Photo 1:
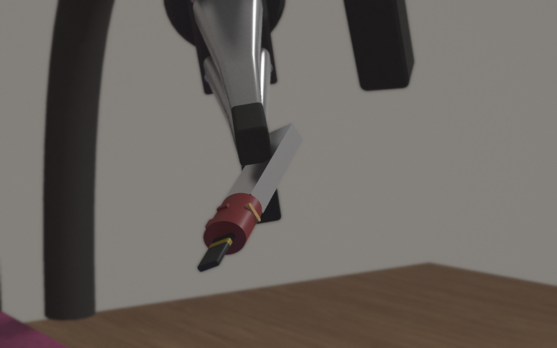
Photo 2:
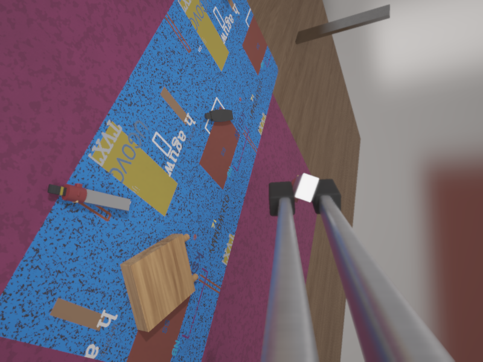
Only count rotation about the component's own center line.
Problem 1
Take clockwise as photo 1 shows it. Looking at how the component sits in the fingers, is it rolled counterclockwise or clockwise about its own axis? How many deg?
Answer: 23 deg counterclockwise
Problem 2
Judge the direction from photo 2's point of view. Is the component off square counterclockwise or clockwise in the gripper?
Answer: Clockwise
